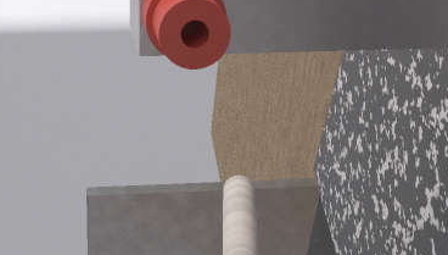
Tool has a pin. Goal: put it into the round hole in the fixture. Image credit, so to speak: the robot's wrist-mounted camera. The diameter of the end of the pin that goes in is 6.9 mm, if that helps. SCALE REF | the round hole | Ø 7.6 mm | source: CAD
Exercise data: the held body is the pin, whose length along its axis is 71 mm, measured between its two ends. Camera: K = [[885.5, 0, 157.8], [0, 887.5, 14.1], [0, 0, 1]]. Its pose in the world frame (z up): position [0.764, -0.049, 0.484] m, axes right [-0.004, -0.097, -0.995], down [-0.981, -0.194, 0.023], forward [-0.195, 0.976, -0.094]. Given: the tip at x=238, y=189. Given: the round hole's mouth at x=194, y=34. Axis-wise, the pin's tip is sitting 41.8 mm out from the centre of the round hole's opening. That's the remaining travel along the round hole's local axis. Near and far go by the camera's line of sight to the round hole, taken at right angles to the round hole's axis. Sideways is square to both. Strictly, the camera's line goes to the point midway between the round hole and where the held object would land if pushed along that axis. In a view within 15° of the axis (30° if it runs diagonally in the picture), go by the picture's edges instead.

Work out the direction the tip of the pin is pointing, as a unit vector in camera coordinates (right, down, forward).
[0.08, -0.24, 0.97]
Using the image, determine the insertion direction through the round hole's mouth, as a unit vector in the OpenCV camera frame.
[-0.10, -0.19, 0.98]
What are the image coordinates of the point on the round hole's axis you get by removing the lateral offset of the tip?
x=221, y=75
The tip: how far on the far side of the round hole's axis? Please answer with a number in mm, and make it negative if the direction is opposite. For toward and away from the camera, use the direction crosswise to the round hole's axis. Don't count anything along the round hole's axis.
25.2
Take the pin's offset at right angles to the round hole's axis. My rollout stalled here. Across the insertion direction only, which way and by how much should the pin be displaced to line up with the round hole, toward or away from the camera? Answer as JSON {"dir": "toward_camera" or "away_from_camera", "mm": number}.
{"dir": "toward_camera", "mm": 25.2}
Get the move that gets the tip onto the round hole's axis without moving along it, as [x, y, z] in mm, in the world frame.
[26.3, 0.0, 4.2]
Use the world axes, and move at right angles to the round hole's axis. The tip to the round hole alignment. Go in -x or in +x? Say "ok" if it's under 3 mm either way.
+x
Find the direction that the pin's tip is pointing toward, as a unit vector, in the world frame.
[0.04, 0.98, -0.17]
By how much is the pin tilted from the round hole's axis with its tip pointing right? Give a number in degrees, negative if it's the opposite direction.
10
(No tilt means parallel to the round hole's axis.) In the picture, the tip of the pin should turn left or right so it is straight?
left
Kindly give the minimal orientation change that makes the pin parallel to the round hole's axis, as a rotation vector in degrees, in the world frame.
[10, 0, 2]
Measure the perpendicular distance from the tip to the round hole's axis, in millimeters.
26.6 mm
